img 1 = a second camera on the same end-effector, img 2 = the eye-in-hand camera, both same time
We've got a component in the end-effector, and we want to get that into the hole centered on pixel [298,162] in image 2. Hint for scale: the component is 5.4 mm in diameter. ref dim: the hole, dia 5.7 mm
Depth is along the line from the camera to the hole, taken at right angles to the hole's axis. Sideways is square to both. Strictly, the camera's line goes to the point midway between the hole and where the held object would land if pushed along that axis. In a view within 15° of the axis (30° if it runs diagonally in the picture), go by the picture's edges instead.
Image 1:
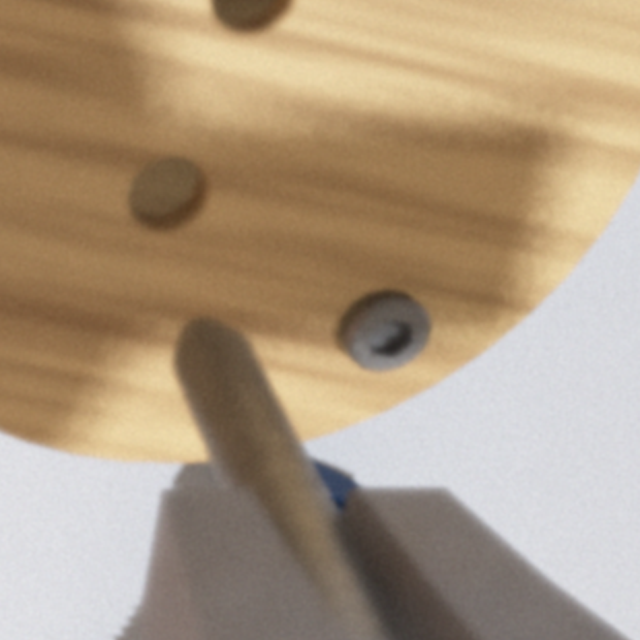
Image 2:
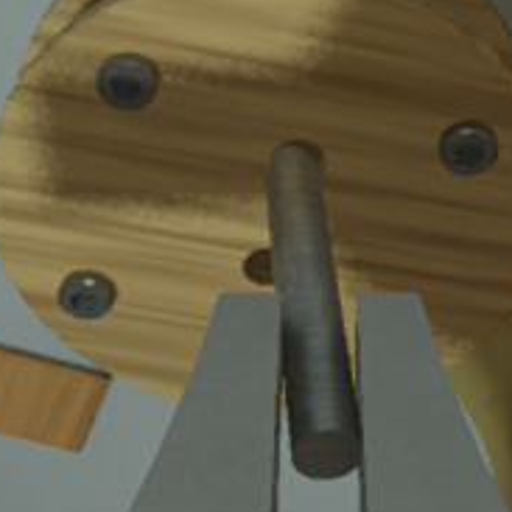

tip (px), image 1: (202, 337)
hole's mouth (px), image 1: (168, 194)
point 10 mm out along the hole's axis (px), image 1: (215, 257)
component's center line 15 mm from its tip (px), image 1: (257, 457)
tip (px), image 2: (289, 158)
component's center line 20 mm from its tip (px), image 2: (308, 304)
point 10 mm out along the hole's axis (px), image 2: (297, 224)
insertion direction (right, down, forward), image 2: [0.00, -0.49, 0.87]
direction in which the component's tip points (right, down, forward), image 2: [-0.10, -0.49, 0.87]
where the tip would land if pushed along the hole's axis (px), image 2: (291, 109)
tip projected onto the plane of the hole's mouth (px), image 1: (164, 280)

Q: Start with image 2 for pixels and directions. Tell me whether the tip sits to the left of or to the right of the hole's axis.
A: left

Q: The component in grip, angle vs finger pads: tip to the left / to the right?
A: left

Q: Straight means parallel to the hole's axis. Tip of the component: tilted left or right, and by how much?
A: Left by 6°

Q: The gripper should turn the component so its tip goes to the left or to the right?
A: So the tip goes to the right.

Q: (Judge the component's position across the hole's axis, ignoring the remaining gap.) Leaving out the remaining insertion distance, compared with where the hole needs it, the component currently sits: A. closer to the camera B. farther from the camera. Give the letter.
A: A

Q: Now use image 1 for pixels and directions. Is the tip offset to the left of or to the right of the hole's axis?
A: left
